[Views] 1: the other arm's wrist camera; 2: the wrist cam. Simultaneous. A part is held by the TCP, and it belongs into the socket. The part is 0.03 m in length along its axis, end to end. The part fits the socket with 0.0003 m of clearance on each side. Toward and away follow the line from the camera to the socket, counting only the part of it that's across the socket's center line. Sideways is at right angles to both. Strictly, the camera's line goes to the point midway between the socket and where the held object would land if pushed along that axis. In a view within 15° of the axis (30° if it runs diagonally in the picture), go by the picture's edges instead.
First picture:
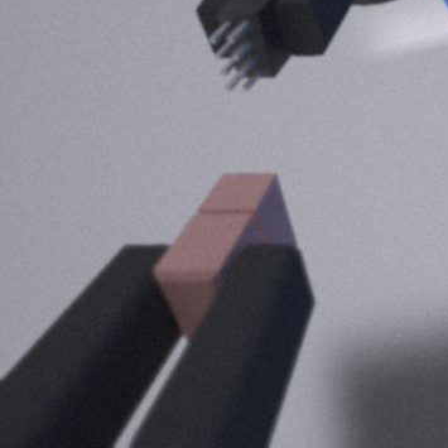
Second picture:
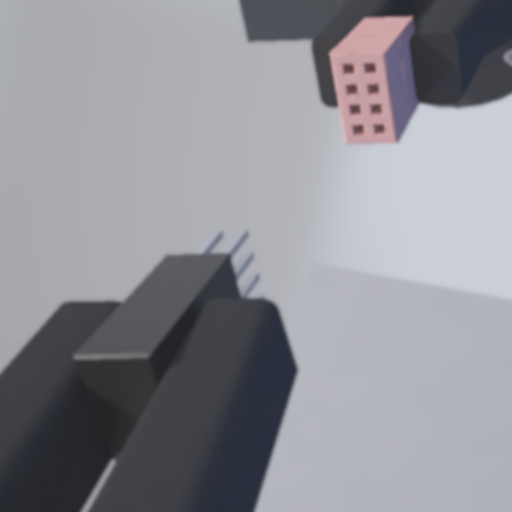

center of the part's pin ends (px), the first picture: [229, 65]
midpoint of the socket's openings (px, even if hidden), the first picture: [262, 209]
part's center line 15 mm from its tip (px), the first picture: [257, 35]
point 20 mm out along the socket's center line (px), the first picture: [299, 146]
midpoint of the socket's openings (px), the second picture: [364, 99]
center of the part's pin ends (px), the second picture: [240, 265]
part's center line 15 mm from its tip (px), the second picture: [192, 329]
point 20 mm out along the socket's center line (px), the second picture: [329, 148]
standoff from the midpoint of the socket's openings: 27 mm
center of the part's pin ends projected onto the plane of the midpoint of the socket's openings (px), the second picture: [302, 181]
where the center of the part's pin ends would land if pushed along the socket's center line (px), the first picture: [160, 139]
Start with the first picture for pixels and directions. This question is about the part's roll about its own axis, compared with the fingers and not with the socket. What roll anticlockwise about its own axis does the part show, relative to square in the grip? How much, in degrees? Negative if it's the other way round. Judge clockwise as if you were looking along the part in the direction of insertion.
1
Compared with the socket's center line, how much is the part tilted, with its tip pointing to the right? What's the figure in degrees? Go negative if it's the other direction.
0
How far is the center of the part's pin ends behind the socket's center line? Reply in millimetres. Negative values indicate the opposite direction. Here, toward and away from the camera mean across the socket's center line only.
-2
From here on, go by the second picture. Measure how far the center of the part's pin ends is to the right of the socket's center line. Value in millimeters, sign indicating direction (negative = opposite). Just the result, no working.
-12
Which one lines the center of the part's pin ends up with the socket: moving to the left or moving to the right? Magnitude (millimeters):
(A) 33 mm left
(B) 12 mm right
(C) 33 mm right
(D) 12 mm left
B
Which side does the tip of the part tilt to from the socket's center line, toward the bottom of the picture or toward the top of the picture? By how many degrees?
0 degrees
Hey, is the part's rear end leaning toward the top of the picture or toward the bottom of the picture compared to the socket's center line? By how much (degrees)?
0 degrees
